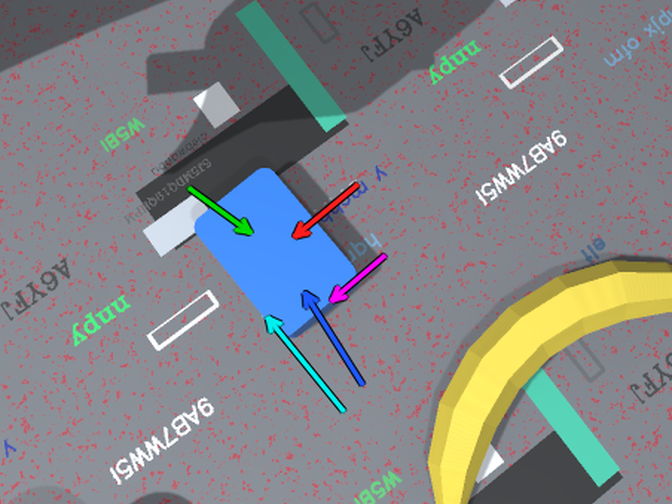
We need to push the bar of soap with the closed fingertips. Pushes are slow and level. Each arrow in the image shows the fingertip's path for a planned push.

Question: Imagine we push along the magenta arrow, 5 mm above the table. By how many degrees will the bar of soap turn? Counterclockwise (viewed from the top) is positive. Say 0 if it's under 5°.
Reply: -21
